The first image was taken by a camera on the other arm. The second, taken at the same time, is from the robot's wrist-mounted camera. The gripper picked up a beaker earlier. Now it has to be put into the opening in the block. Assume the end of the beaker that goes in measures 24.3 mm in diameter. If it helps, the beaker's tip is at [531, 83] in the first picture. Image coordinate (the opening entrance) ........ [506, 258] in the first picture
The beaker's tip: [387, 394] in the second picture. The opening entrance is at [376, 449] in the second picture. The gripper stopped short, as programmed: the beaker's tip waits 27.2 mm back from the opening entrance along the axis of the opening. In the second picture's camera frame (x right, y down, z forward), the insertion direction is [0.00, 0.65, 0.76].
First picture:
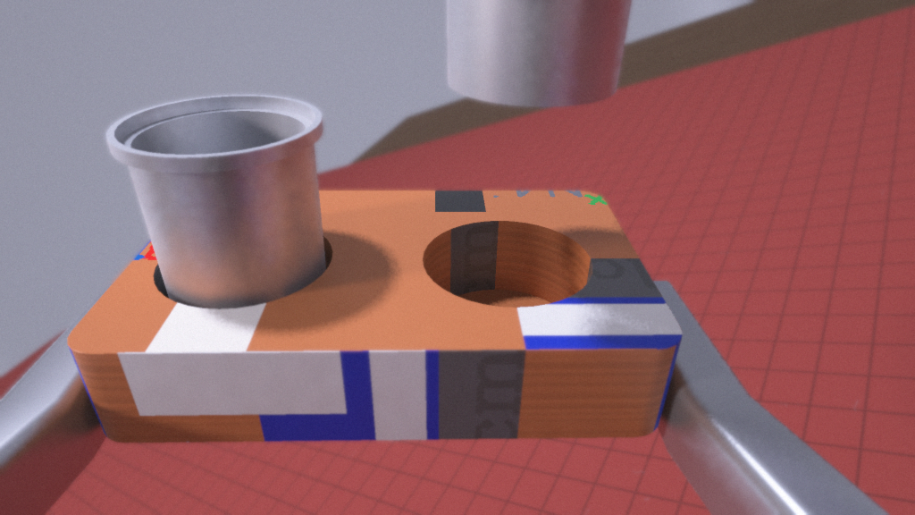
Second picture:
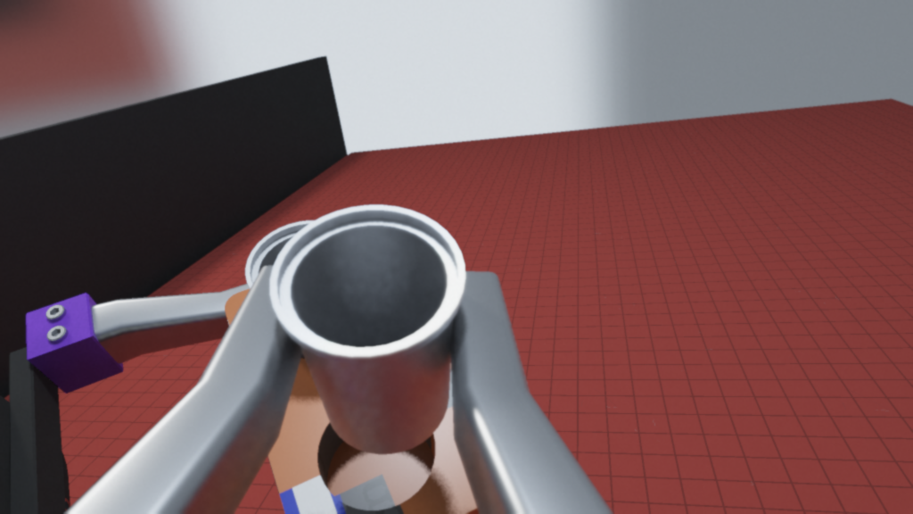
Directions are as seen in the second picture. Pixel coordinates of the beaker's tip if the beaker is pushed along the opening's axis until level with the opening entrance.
[396, 450]
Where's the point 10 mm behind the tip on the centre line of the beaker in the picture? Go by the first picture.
[536, 9]
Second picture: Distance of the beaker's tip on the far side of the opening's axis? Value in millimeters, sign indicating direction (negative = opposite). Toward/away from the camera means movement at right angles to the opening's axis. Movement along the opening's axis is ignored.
-1.4
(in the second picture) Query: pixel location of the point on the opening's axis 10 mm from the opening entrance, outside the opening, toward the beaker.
[372, 430]
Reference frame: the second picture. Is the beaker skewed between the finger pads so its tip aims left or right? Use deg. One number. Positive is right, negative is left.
2.8
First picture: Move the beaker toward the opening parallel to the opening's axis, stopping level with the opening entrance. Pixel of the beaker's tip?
[518, 246]
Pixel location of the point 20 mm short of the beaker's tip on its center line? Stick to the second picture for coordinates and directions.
[378, 338]
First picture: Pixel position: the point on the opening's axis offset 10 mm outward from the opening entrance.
[510, 202]
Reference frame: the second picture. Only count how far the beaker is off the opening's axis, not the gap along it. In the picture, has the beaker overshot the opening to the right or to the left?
It has overshot to the right.
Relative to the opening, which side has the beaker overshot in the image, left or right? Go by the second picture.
Right
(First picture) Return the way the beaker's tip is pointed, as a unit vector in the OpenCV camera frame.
[-0.01, 0.86, 0.51]
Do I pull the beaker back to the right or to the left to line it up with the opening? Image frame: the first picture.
left
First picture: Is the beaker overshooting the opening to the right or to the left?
right
